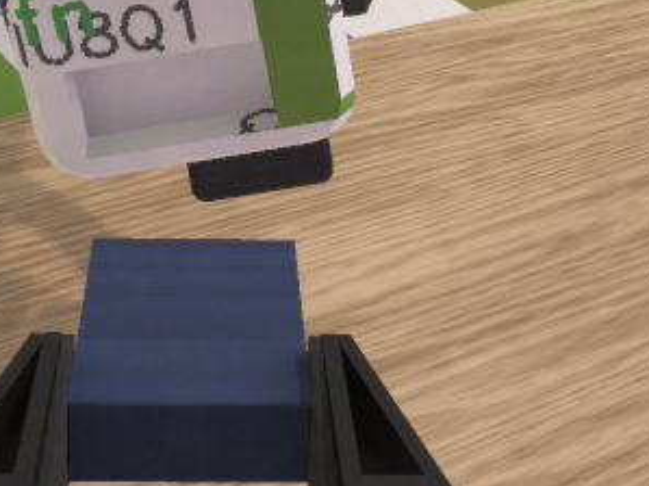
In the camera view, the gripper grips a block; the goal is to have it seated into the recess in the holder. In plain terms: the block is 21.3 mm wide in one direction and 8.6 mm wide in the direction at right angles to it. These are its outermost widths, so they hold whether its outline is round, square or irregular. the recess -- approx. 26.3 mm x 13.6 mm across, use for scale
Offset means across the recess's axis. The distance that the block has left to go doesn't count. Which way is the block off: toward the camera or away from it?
Away from the camera, 2 mm.
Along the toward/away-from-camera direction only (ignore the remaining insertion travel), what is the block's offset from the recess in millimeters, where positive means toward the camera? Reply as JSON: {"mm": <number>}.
{"mm": -2}
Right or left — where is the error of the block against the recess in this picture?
Right
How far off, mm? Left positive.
-3 mm
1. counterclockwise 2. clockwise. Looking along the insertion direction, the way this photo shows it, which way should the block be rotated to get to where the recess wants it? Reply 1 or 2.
1
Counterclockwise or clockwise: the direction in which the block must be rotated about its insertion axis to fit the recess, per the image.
counterclockwise
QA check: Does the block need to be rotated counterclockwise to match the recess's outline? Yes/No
Yes
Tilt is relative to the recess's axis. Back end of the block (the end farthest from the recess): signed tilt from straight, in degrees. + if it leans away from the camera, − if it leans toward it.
-2°
